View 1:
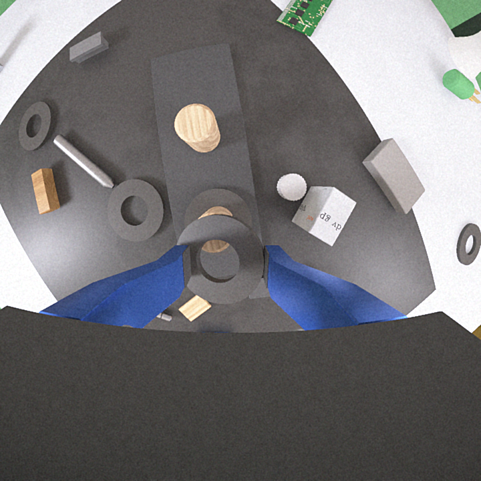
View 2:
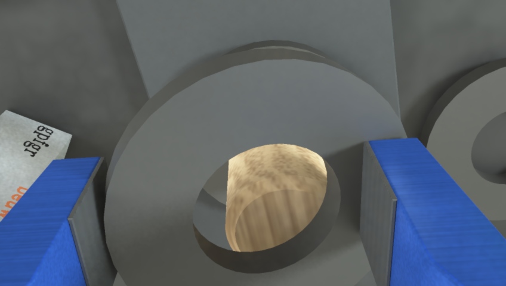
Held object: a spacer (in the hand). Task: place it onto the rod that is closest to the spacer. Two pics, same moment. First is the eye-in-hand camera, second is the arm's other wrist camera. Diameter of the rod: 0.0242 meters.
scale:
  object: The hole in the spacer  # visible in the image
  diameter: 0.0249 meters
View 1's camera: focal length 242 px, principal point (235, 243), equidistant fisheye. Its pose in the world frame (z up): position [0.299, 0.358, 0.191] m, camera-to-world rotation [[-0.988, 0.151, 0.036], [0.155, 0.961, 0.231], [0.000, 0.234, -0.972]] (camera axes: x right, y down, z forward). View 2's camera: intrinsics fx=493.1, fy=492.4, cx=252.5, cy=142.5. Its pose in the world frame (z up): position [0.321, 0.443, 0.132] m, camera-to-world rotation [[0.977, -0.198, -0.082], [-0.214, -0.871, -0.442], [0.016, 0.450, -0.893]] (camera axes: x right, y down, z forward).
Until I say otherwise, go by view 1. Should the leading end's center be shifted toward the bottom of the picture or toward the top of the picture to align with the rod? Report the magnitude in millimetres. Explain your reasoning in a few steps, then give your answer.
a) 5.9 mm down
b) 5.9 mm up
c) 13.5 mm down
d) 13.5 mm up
Leading end at (220, 258), rod at (212, 233)
Gap along the axis ≈ 6.1 mm
Pushed straight on, it lands at (221, 255)
Its miss has a component of 22.2 px toward the bottom of the picture
Scale that way ≈ 1.65 px/mm
Offset = 22.2 / 1.65 = 13.5 mm
=> d
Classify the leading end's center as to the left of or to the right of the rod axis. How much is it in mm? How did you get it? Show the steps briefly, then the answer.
Leading end at (220, 258), rod at (212, 233)
Gap along the axis ≈ 6.1 mm
Pushed straight on, it lands at (221, 255)
Its miss has a component of 8.0 px right
Scale that way ≈ 1.69 px/mm
Offset = 8.0 / 1.69 = 4.7 mm
=> Right, 4.7 mm
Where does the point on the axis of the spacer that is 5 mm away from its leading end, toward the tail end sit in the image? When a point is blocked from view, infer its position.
(217, 261)
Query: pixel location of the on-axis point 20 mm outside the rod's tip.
(209, 241)
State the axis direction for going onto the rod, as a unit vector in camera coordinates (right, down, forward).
[0.00, -0.23, 0.97]
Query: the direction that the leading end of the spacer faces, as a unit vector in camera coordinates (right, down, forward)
[0.23, -0.22, 0.95]
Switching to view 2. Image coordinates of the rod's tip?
(286, 233)
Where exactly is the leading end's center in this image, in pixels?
(259, 193)
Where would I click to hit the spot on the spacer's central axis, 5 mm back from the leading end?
(267, 209)
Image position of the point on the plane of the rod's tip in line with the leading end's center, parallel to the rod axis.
(258, 175)
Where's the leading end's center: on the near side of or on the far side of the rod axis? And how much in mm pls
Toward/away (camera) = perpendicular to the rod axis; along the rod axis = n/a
Near side, 13.6 mm
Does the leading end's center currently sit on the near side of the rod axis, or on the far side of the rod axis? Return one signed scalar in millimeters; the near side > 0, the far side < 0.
+13.6
